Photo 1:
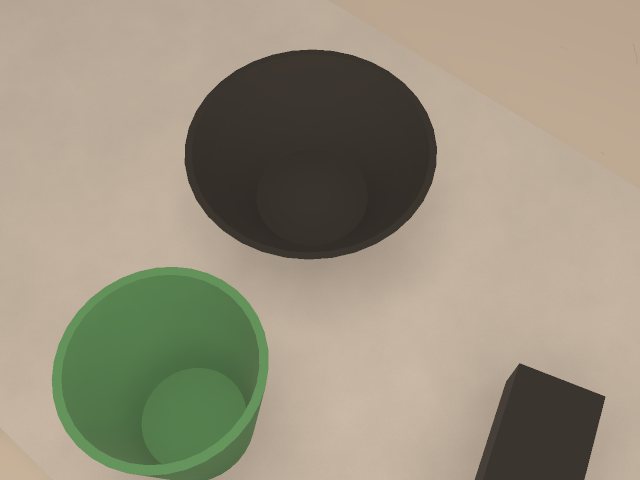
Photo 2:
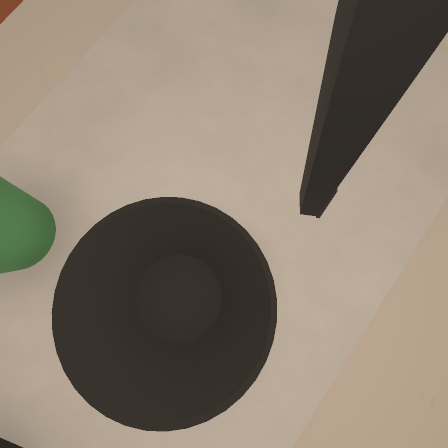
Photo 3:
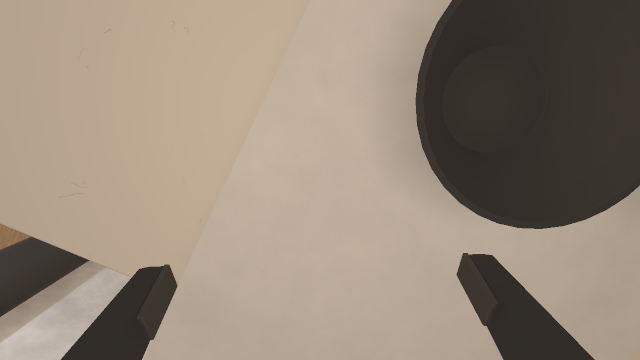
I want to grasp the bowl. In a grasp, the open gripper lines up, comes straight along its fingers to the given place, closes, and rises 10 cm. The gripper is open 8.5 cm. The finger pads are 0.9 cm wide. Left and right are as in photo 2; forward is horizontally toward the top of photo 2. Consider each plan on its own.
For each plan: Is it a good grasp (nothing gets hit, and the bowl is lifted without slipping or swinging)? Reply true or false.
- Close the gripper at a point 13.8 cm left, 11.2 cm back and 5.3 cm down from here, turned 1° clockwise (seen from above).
false
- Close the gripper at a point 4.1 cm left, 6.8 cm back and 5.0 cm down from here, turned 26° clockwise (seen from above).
false
